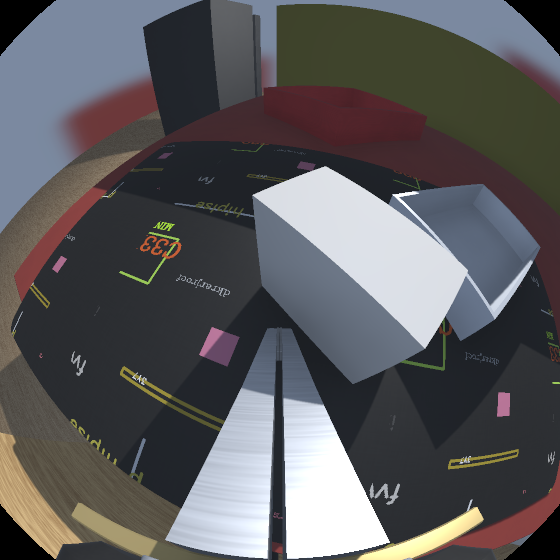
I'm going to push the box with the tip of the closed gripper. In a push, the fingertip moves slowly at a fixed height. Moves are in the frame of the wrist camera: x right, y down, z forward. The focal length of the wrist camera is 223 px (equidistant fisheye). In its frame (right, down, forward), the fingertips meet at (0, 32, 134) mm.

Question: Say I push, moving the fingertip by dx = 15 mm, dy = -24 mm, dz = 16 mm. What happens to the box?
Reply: It slides, and turns clockwise by about 25° (seen from above).
